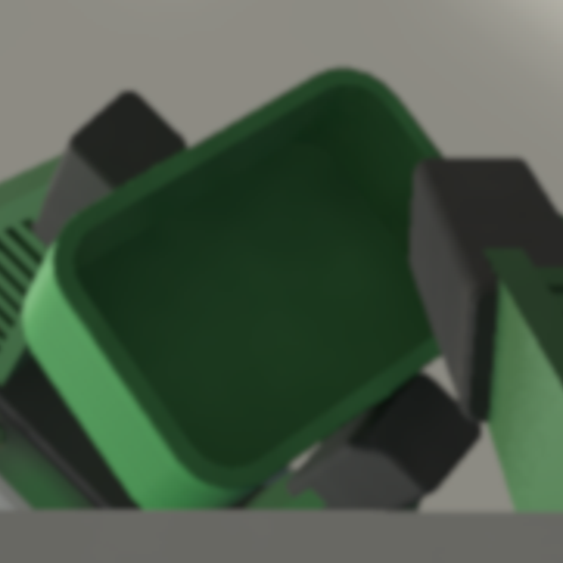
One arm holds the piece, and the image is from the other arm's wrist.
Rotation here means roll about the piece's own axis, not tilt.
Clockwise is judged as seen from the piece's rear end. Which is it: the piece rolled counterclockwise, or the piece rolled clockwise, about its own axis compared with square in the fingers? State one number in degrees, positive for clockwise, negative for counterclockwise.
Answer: -11
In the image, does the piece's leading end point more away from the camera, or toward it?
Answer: Toward
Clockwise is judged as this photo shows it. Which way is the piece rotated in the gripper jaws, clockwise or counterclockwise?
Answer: Clockwise
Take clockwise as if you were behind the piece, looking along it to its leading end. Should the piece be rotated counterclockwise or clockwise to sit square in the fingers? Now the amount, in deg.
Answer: 11 deg clockwise
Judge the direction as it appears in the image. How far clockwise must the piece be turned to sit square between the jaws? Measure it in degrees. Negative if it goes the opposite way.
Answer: -11
